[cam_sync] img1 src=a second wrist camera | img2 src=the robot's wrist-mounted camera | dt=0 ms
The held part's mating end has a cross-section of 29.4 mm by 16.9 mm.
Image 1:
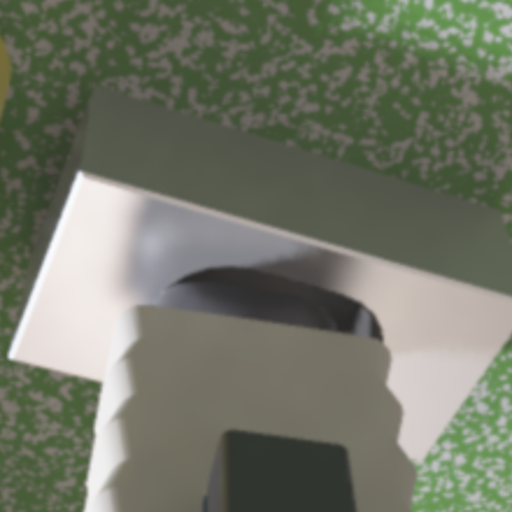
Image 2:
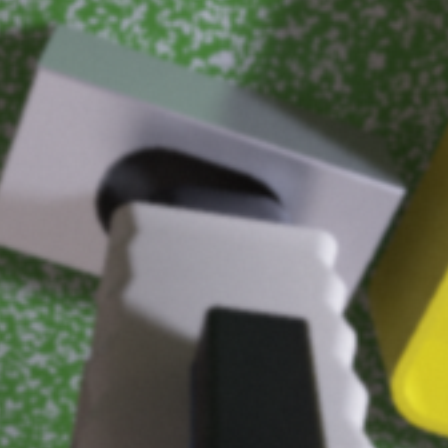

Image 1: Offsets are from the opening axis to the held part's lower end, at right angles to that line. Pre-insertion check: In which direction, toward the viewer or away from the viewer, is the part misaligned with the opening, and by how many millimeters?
Toward the viewer, 2.1 mm
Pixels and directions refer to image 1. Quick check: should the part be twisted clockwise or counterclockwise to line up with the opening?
clockwise
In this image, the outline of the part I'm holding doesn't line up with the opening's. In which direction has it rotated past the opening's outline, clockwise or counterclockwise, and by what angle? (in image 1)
Counterclockwise, 10°.
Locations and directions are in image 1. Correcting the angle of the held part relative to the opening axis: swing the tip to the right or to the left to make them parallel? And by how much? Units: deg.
0 degrees
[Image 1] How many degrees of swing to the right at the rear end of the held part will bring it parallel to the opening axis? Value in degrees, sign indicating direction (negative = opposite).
0
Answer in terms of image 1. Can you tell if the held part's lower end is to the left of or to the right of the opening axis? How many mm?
Left, 4.2 mm
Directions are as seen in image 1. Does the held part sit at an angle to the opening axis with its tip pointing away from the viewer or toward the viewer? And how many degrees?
Away, 6 degrees
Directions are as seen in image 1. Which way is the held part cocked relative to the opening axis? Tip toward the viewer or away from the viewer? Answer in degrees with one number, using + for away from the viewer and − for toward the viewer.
6
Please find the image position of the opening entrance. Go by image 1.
[268, 335]
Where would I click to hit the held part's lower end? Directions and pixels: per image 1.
[240, 332]
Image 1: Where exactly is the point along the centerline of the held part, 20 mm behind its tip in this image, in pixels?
[242, 429]
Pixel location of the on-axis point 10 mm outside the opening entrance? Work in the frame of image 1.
[271, 386]
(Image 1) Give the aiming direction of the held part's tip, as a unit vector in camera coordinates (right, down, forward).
[-0.02, -0.44, 0.90]
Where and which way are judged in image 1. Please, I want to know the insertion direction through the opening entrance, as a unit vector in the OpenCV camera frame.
[-0.03, -0.53, 0.85]
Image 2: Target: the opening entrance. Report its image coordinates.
[190, 214]
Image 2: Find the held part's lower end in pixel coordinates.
[214, 226]
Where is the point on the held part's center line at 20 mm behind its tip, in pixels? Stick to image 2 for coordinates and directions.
[215, 303]
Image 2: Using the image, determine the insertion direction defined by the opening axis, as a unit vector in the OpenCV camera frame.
[-0.01, -0.34, 0.94]
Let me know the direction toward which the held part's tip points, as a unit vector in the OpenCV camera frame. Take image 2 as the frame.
[-0.02, -0.44, 0.90]
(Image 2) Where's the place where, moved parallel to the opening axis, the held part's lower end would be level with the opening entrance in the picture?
[214, 222]
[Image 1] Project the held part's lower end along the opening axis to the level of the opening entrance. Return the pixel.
[239, 327]
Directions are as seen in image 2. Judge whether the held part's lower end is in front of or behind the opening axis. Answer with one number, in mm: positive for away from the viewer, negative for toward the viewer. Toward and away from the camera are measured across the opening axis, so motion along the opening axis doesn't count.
1.8
